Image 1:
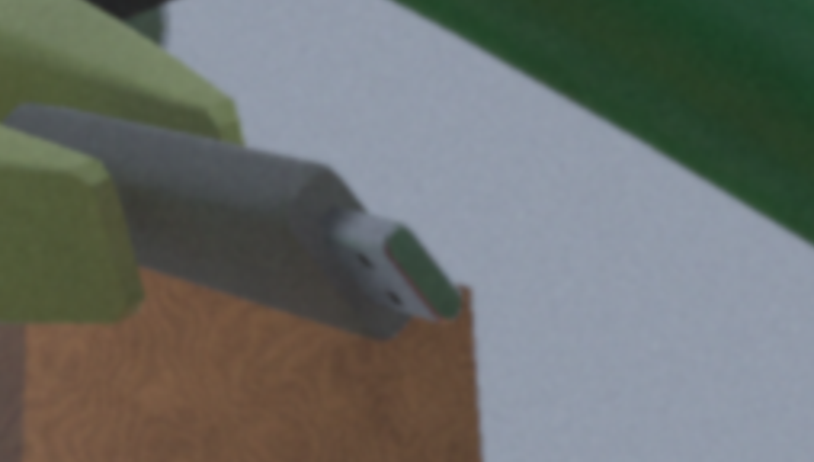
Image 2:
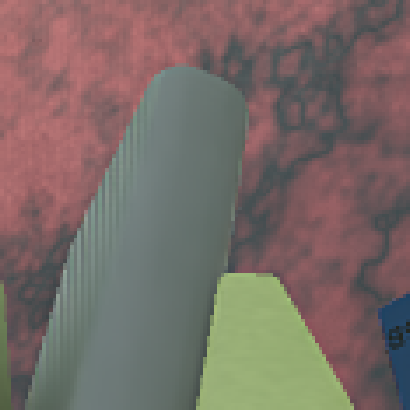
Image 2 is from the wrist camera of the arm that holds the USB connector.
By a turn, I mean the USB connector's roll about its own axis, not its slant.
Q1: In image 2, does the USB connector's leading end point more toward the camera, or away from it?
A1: Away
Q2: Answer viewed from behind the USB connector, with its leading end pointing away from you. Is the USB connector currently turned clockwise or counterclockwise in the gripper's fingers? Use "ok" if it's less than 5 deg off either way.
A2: Clockwise
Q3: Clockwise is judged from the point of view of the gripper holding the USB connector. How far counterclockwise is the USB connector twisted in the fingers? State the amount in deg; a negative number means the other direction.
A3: -25
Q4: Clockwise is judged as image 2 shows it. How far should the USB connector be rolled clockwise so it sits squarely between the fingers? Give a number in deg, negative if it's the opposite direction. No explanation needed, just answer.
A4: -25
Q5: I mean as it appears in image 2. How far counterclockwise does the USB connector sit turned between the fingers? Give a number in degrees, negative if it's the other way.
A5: -25
